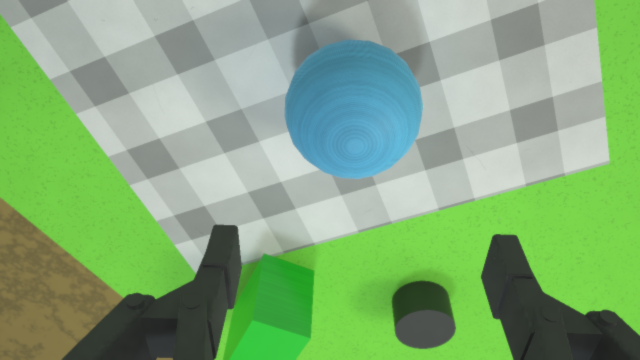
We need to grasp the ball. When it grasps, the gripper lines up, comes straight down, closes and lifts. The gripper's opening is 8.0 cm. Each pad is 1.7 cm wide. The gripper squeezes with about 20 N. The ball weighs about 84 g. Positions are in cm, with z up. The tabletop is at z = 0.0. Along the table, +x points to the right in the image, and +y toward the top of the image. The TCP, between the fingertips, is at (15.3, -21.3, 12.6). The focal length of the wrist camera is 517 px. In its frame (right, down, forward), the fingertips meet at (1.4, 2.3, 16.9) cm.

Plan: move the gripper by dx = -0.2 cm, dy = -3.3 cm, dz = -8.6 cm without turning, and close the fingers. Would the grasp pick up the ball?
No
